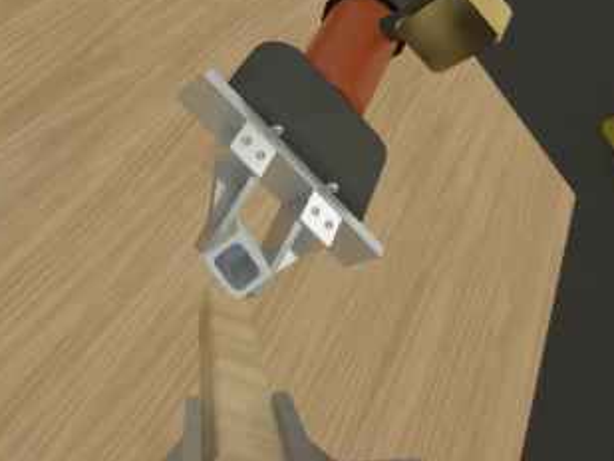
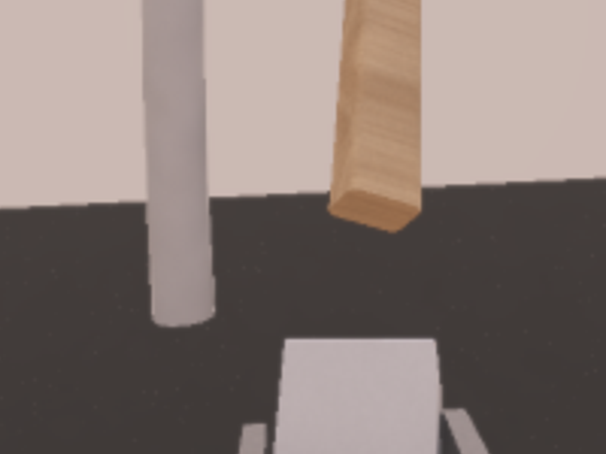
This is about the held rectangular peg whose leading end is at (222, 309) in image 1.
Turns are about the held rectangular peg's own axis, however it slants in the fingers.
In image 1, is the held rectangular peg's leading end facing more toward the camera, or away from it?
away
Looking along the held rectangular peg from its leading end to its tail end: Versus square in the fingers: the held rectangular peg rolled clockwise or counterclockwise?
counterclockwise
